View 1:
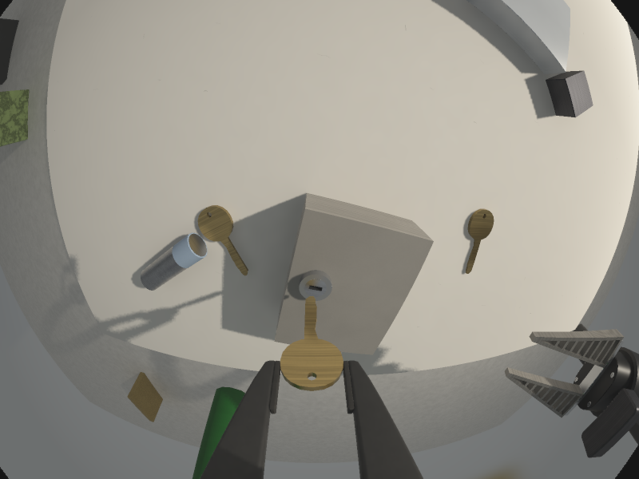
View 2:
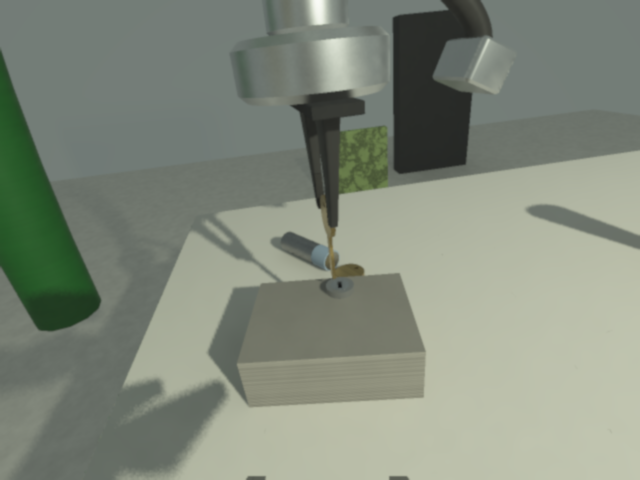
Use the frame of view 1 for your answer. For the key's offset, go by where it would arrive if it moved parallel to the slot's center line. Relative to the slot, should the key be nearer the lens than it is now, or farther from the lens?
Nearer
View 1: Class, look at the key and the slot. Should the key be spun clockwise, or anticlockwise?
clockwise
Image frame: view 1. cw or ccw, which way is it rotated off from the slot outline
ccw
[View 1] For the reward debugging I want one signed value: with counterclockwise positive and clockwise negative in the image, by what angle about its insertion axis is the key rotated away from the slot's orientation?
14°
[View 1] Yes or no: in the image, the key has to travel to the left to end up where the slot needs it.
No
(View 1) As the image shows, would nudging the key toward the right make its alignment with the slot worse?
No
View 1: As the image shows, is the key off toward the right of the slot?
No
